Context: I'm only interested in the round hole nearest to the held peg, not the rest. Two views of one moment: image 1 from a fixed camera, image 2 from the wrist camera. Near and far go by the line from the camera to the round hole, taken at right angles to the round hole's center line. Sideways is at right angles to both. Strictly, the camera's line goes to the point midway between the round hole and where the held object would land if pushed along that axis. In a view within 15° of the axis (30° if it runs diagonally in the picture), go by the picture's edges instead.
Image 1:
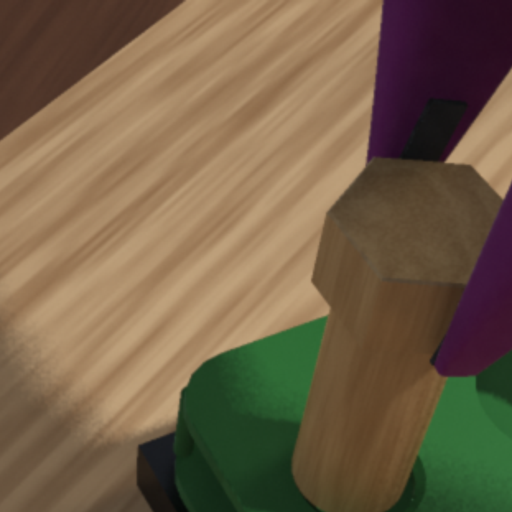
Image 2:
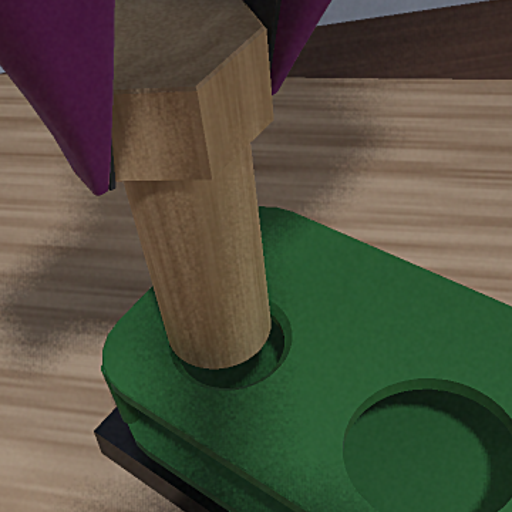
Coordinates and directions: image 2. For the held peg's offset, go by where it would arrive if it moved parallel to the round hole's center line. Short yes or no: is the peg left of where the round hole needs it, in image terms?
Yes
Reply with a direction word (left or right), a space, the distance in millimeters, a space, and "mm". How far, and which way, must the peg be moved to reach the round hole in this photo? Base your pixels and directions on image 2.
right 2 mm
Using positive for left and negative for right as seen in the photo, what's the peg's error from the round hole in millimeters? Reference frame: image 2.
+2 mm
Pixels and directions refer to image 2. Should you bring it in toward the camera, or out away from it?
In toward the camera
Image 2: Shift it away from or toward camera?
Toward
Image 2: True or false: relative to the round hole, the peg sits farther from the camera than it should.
True
